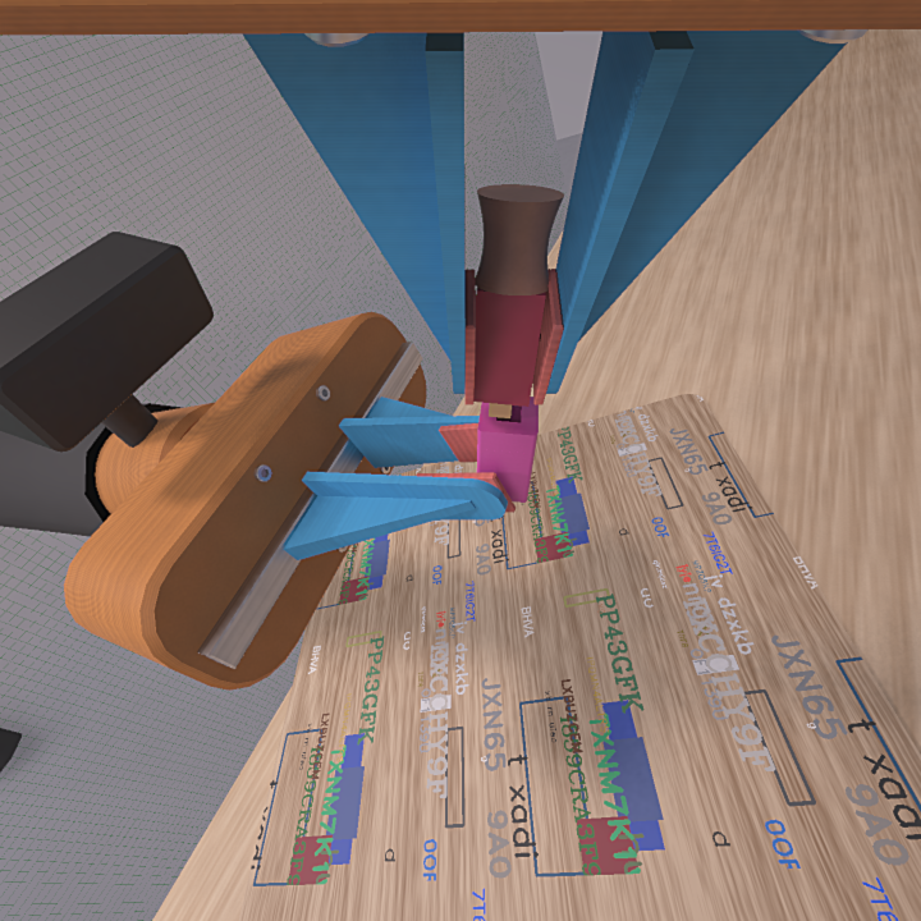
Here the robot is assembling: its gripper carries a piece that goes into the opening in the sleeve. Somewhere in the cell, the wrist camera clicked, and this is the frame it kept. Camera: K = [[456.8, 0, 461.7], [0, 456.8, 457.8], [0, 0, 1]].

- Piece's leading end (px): (500, 410)
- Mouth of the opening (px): (509, 413)
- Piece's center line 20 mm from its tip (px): (507, 333)
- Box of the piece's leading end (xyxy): [488, 402, 511, 418]
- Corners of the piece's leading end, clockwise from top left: (490, 402), (511, 404), (510, 418), (488, 416)
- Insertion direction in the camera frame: [0.01, 0.68, 0.73]
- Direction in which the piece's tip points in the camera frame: [-0.01, 0.68, 0.73]
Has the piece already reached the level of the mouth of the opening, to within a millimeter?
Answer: Yes
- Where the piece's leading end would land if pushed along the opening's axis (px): (500, 412)
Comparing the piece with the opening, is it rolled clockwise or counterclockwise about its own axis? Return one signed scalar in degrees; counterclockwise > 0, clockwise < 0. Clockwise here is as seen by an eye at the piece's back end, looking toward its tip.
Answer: 0
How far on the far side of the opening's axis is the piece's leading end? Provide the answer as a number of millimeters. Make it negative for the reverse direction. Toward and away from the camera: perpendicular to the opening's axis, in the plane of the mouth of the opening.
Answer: 0.2
